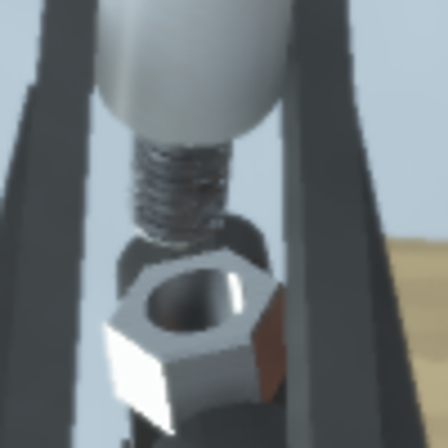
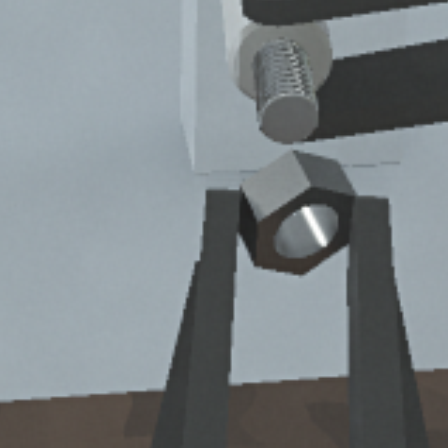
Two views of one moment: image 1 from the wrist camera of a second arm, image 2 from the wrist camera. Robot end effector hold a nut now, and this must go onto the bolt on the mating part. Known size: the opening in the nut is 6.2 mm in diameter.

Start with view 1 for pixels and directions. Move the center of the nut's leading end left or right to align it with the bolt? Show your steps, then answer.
Leading end at x=195, y=300, bolt at x=177, y=210
Gap along the axis ≈ 9.2 mm
Pushed straight on, it lands at x=205, y=193
Its miss has a component of 26.5 px right
Scale that way ≈ 17.02 px/mm
Offset = 26.5 / 17.02 = 1.6 mm
So: left
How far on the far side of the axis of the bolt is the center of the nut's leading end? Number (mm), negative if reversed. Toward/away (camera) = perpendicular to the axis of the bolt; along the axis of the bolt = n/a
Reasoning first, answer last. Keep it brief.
View 1: leading end at x=195, y=300, bolt at x=177, y=210
View 2: leading end at x=286, y=192, bolt at x=289, y=119
Let g be the gap along the axis, d the offset away from view 1's camera, and s the offset to the right in view 1
s ≈ 1.6 mm
In view 1 it looks 5.0 mm out along the axis: 0.66 g - 0.75 d + 0.01 s = 5.0
In view 2 it looks -1.3 mm across the axis (right is positive): -1.0 d + 0.05 s = -1.3
Solving: g = 9.1 mm, d = 1.4 mm
So: 1.4
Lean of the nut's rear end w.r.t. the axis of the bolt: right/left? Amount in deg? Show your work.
Leading end at x=195, y=300
10 mm back along its center line: x=219, y=443
If it were straight, that would be at x=185, y=411
The difference has a component of 36.2 px right
At about 16.19 px/mm, that's 36.2 / 16.19 = 2.2 mm
Its rear end leans asin(2.2 / 10) = 13° that way, so its leading end points left
So: 13° right
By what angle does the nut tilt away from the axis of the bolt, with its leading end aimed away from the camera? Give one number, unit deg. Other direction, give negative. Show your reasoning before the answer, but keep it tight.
Leading end at x=195, y=300
10 mm back along its center line: x=219, y=443
If it were straight, that would be at x=185, y=411
The difference has a component of 35.0 px closer to the camera
At about 14.05 px/mm, that's 35.0 / 14.05 = 2.5 mm
Its rear end leans asin(2.5 / 10) = 14° that way, so its leading end points farther from the camera
So: 14
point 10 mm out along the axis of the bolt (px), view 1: x=167, y=327
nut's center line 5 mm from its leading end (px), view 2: x=306, y=231
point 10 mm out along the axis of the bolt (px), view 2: x=298, y=180
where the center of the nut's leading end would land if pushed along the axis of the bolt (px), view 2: x=278, y=136
